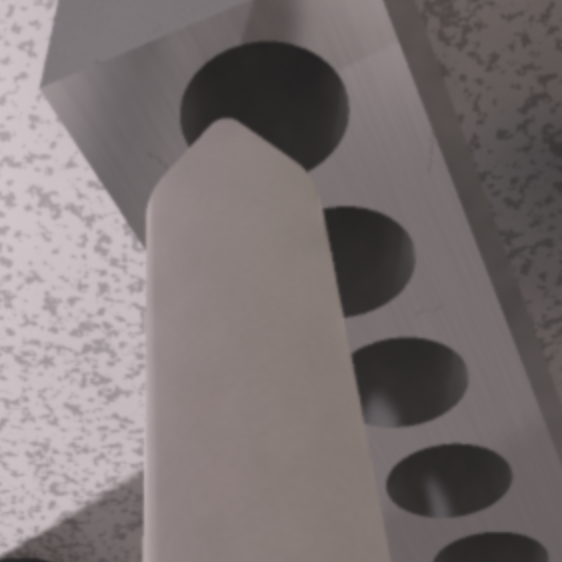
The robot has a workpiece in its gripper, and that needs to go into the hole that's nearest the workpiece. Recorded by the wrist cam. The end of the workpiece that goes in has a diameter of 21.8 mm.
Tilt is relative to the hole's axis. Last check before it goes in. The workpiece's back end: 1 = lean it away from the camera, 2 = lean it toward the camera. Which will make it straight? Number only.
1
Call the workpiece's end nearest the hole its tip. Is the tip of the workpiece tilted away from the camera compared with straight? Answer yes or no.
yes
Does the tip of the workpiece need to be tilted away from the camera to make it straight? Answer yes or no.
no
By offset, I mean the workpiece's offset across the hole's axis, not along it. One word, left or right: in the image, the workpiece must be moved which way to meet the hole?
right
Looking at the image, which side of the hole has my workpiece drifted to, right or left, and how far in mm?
Left, 5.3 mm
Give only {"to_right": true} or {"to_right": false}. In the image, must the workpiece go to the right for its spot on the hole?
{"to_right": true}
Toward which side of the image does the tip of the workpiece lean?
Left
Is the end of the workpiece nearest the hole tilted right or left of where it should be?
left
